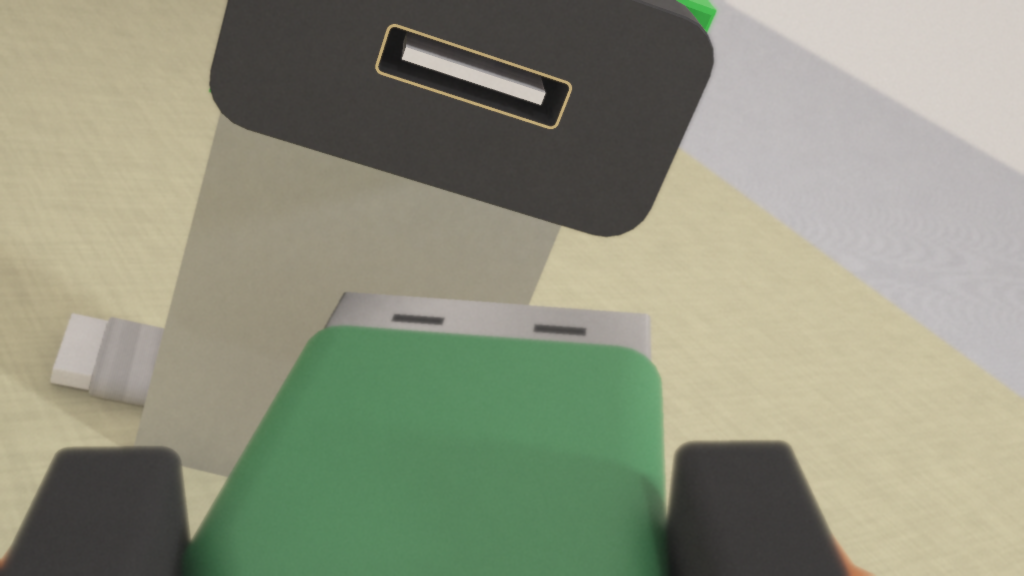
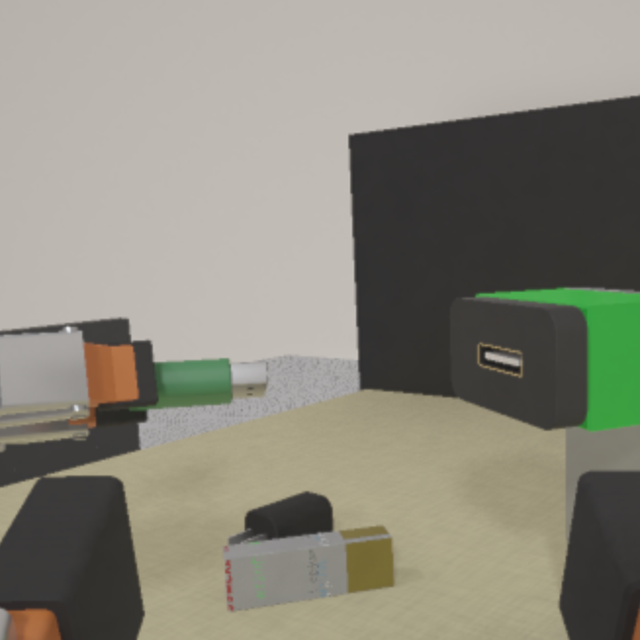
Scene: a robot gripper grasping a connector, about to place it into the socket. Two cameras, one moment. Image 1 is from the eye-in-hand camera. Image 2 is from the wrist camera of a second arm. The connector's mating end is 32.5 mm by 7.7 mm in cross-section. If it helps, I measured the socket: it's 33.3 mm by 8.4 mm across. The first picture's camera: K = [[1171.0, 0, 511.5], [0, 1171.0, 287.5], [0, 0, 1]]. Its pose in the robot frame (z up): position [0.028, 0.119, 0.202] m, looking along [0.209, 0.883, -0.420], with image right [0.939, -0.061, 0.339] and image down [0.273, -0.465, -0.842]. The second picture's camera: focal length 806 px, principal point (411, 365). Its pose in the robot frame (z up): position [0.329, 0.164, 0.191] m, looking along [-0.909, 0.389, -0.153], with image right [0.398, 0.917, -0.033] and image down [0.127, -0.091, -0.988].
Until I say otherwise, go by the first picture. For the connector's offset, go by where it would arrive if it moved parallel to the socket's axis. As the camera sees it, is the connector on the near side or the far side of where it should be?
the near side
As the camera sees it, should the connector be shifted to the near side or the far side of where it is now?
the far side
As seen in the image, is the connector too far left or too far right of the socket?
Too far left
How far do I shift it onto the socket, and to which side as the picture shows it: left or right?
1 mm to the right
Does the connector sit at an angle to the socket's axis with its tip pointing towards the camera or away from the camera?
Away
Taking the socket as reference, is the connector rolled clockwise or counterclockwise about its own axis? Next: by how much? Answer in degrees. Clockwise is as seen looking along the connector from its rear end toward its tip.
Counterclockwise, 18.0°
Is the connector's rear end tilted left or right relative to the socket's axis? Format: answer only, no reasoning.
Left
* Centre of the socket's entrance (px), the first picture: (474, 77)
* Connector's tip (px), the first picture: (494, 334)
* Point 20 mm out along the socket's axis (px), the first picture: (478, 115)
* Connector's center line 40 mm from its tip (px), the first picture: (432, 569)
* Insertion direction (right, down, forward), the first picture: [-0.06, -0.46, 0.88]
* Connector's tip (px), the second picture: (265, 379)
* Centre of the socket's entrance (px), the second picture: (499, 359)
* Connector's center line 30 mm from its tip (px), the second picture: (176, 385)
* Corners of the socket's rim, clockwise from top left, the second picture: (479, 344), (521, 353), (521, 375), (479, 364)
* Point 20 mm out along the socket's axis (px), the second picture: (453, 363)
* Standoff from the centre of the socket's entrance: 9.3 cm
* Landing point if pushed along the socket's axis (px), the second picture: (497, 356)
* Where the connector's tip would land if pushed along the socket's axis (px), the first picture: (468, 71)
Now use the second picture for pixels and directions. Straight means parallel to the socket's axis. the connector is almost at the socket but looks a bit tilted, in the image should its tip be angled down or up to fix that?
its tip should be angled up.
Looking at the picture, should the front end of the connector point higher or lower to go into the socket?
higher
